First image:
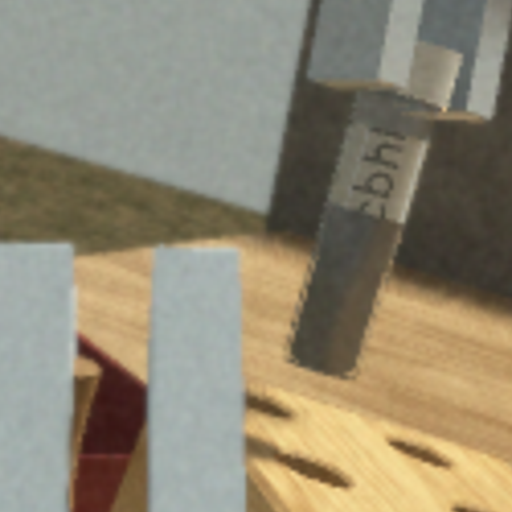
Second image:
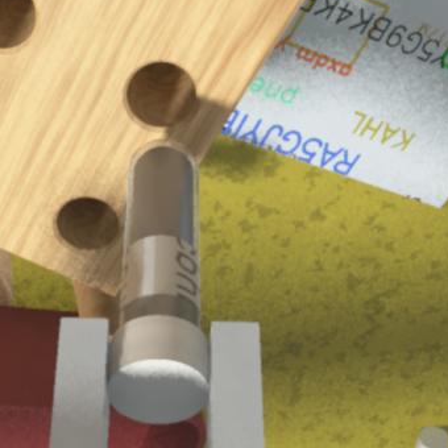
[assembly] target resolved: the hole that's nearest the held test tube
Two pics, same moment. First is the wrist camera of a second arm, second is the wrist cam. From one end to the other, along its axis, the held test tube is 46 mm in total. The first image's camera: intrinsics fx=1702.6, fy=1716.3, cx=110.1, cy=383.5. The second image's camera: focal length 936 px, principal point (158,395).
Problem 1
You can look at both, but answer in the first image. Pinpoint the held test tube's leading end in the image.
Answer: (319,369)
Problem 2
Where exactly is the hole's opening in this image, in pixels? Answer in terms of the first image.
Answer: (312,467)
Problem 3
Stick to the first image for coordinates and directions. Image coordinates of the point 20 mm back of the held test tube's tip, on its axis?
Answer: (360,230)
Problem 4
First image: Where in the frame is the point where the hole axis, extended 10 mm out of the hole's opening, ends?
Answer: (339,402)
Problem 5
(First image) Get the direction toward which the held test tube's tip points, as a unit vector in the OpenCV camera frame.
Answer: [-0.27, 0.95, 0.14]
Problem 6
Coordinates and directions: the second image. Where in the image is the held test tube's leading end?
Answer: (163,165)
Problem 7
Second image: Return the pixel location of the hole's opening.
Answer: (161,97)
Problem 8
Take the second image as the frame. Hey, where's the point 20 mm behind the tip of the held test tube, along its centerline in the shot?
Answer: (161,252)
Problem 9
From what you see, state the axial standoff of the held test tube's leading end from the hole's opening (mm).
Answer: 12.6
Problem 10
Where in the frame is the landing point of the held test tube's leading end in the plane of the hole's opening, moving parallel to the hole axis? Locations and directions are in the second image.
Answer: (164,126)
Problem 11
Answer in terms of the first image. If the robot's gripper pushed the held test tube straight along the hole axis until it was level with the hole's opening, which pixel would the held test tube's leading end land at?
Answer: (286,451)
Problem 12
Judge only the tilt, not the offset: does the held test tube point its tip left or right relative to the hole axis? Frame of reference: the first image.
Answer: right
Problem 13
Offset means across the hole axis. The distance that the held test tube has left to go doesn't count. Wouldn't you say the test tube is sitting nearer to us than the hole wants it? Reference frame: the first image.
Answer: No
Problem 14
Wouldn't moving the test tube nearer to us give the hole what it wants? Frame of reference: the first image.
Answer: Yes
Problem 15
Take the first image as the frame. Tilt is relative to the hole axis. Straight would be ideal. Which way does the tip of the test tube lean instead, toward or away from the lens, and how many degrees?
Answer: Toward the lens, 5.0°
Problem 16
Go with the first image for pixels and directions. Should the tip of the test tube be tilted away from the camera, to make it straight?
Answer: Yes
